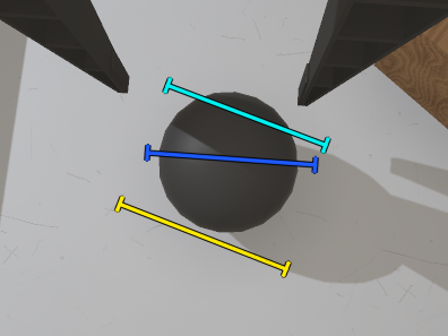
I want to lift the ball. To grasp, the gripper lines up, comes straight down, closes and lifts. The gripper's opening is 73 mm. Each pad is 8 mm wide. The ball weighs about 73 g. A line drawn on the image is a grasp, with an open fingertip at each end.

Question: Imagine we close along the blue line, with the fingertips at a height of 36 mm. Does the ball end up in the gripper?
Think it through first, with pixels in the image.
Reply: Open fingertips: (147, 152) and (315, 164)
Way in: clear.
The fingers overlap it by 25 mm from their tips.
Width at the pads: 59 mm
Once gripped, the pads press on it about 10° from head-on.
Weight: about 73 g
Center of mass: (228, 164), 2 mm horizontally from the middle of where it's gripped
The pads can hold that.
Answer: Yes
